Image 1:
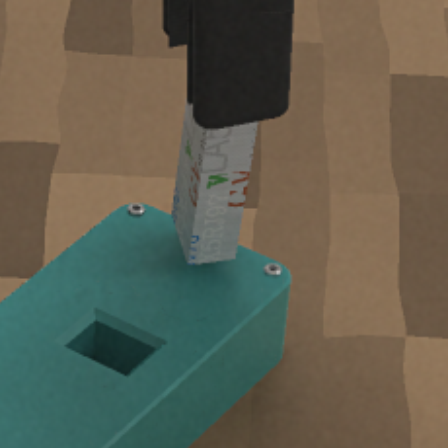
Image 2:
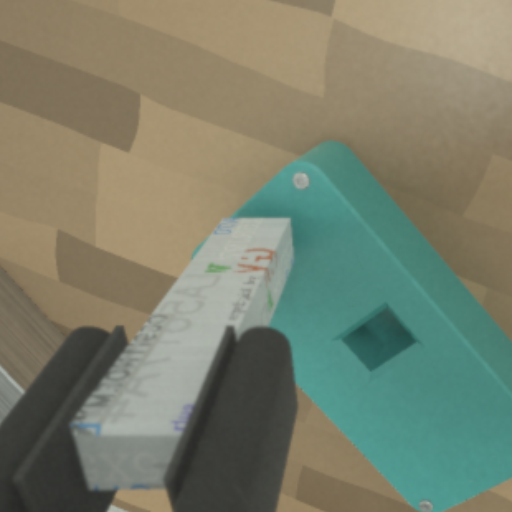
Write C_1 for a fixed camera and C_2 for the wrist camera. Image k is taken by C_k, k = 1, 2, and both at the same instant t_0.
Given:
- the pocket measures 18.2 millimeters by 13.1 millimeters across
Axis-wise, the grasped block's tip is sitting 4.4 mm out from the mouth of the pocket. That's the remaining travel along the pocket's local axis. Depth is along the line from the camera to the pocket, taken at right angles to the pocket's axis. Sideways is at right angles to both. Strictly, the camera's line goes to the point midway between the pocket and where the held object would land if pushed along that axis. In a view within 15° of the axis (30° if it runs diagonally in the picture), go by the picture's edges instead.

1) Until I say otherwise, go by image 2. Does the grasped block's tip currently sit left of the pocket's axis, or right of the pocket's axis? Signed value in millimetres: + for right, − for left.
-43
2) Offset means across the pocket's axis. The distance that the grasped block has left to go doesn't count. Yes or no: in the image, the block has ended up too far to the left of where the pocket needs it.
Yes
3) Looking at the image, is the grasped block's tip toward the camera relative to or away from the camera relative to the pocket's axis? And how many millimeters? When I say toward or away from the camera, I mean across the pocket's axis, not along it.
Toward, 7 mm
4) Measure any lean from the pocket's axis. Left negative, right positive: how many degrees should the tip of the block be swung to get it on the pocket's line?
11°
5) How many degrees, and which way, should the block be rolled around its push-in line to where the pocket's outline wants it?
41° counterclockwise.
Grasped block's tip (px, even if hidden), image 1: [202, 238]
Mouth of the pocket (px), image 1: [110, 341]
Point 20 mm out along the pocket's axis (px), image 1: [114, 275]
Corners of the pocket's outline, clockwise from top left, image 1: [64, 340], [95, 313], [157, 342], [125, 369]
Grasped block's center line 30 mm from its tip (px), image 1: [214, 157]
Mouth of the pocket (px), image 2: [376, 344]
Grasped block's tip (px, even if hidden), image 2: [260, 238]
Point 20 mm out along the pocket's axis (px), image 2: [356, 383]
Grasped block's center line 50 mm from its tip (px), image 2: [205, 338]
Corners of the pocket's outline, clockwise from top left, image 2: [339, 342], [385, 310], [415, 345], [368, 375]
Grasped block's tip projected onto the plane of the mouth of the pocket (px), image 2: [267, 232]
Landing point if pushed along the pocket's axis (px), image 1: [201, 252]
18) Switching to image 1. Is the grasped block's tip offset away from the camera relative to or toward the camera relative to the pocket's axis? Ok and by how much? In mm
Away, 38 mm
